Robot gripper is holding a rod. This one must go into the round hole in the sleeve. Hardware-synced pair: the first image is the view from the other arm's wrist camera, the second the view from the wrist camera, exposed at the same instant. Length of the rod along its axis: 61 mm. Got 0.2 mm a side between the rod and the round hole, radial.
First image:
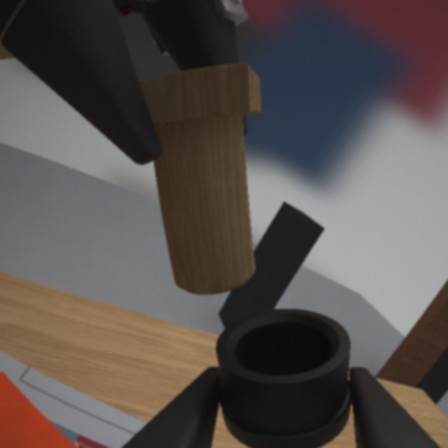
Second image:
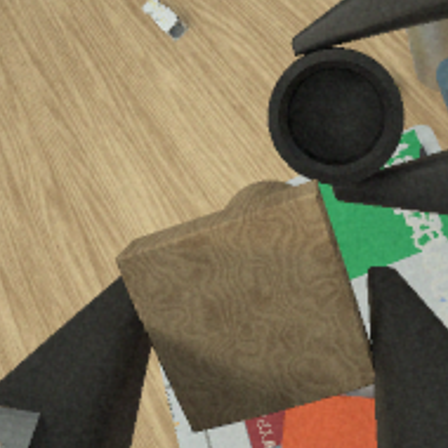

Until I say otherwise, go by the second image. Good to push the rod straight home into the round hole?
No. Tilt the rod's tail end 3 degrees to the left, pivoting on its tip. Move the rod 16.1 mm to the right and 27.7 mm toward the top of the picture. Then push it straight in.
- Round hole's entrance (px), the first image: (282, 340)
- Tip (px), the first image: (215, 278)
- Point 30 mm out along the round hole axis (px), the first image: (278, 228)
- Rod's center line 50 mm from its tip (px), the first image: (195, 116)
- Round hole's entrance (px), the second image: (335, 117)
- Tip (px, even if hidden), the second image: (271, 228)
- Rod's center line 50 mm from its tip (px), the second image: (255, 299)
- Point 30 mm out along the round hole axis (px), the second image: (336, 125)
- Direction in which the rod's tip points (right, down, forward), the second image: [0.00, -0.22, 0.97]
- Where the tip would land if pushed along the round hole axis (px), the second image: (274, 221)
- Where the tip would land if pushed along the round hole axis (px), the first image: (218, 301)
